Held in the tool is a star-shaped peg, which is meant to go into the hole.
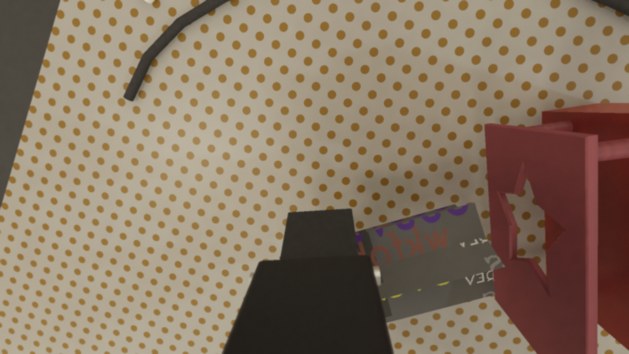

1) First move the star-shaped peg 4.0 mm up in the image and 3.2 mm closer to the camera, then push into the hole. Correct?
No. Swing the star-shaped peg's tail end 9 deg up in the image, pivoting on its tip. Twist it 18 deg counterclockwise, as seen from its tail end. Then make that move, and guide it straight in.
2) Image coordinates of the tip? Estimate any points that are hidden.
(477, 243)
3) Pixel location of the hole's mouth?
(525, 226)
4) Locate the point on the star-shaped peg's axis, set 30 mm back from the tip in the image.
(398, 264)
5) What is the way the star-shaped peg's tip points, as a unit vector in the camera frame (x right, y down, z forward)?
[0.96, -0.28, -0.07]
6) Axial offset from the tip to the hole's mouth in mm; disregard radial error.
16.2 mm
